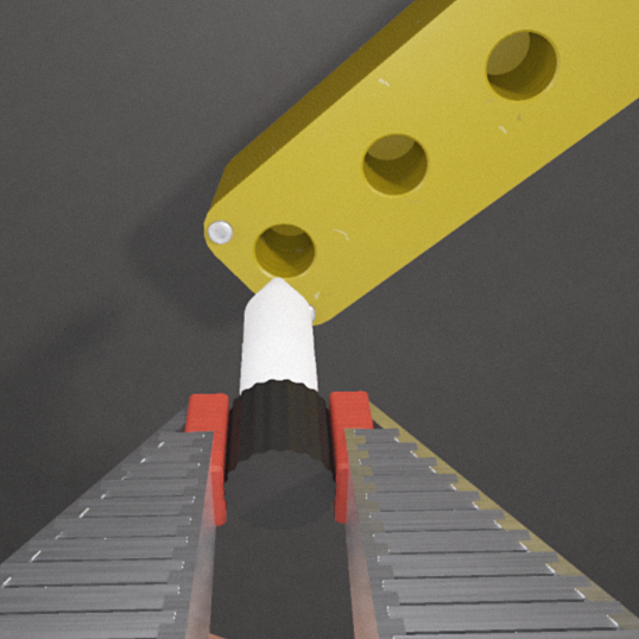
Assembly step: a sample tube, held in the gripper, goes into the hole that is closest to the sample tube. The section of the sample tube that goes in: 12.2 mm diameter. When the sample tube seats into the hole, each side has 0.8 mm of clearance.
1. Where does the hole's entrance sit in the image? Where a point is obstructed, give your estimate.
(284, 252)

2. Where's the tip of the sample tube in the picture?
(277, 284)

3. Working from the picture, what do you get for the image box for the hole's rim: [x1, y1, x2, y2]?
[254, 225, 314, 279]

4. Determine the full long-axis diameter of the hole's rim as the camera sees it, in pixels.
60

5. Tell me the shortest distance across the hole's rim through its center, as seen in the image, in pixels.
53

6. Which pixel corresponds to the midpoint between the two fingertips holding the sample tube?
(279, 419)

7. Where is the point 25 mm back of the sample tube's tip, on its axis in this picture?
(278, 363)

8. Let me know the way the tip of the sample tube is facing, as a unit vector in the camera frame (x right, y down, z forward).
[-0.02, -0.47, 0.88]

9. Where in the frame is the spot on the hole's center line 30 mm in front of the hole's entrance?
(275, 324)

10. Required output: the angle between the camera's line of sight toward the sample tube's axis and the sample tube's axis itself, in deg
32

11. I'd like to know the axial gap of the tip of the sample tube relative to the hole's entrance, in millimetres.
23.5

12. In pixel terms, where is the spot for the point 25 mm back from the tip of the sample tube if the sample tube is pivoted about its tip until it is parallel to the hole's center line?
(267, 359)

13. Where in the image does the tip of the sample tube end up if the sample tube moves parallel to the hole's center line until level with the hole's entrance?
(284, 232)

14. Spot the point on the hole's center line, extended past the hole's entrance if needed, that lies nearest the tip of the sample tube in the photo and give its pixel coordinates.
(277, 306)

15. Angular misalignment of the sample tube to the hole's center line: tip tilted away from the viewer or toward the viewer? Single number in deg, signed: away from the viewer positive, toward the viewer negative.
-1

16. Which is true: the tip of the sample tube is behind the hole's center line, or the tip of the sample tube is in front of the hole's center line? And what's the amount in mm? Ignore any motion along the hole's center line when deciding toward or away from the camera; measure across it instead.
5.1 mm in front

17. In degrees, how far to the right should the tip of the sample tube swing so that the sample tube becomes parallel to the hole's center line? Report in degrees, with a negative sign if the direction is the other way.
5
